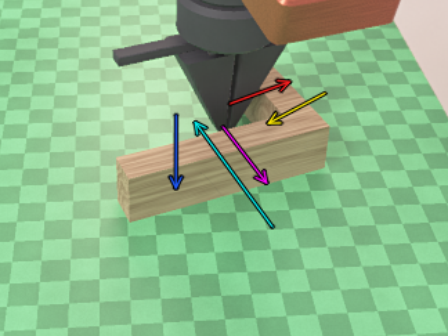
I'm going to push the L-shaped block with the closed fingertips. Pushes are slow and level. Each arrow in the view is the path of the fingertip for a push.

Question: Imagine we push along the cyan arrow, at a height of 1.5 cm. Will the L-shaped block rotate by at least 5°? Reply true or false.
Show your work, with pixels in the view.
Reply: The push goes from [272, 226] to [195, 122].
In the view, it goes mostly up.
The center of mass is at [240, 130].
The push's line passes left of the center of mass.
Pushing up, left of the center of mass, turns it clockwise.
Answer: true
